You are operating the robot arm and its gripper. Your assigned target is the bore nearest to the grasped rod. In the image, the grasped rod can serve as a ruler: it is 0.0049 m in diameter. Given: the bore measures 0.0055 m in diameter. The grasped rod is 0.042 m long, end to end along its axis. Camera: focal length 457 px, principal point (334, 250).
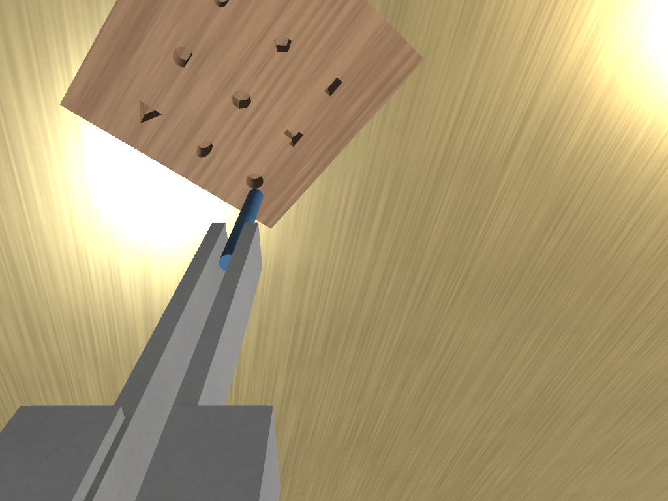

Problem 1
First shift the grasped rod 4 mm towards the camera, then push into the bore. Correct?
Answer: Not yet. Swing the grasped rod's back end 9° right and 9° away from the camera, pivoting on its tip. Then make that move, and push it straight in.
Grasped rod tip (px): (255, 196)
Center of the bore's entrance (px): (254, 181)
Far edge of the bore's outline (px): (254, 188)
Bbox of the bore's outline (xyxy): [245, 173, 263, 188]
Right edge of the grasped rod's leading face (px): (263, 196)
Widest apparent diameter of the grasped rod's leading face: 16 px
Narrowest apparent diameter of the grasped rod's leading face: 14 px
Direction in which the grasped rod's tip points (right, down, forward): [0.00, -0.49, 0.87]
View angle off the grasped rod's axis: 24°
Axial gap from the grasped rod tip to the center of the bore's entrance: 2 mm
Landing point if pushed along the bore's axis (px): (255, 192)
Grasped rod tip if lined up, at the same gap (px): (254, 184)
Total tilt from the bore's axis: 12°
